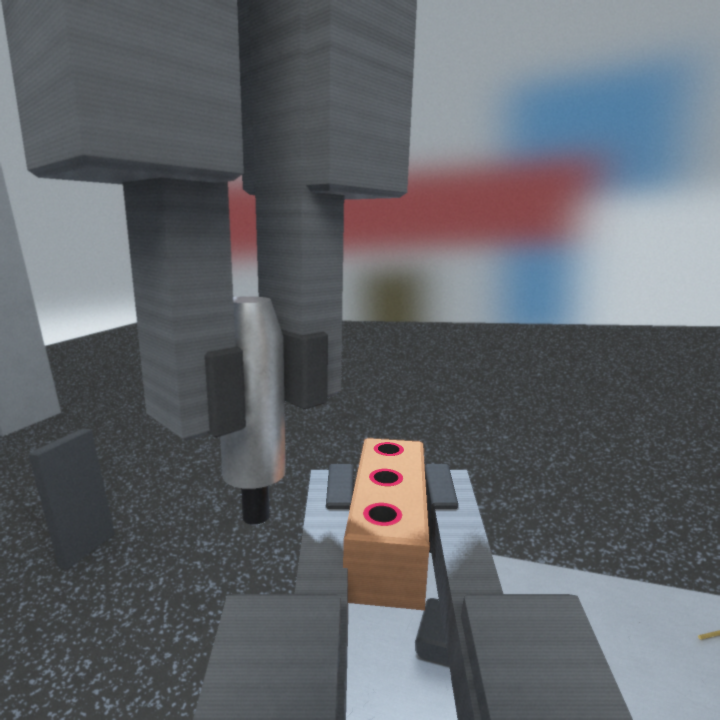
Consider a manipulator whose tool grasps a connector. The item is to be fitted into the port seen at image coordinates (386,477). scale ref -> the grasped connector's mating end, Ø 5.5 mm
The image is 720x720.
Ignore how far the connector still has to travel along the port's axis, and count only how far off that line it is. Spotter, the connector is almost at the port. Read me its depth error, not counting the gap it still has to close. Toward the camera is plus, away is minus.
+16.6 mm

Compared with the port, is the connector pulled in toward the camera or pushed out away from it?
Pulled in

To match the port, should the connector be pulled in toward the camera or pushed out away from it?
Pushed out

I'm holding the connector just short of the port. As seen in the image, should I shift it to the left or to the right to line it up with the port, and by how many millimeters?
To the right, 28.9 mm

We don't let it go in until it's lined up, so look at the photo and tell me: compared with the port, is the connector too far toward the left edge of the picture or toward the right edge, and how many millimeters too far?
Toward the left edge, 28.9 mm

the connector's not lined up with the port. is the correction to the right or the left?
to the right
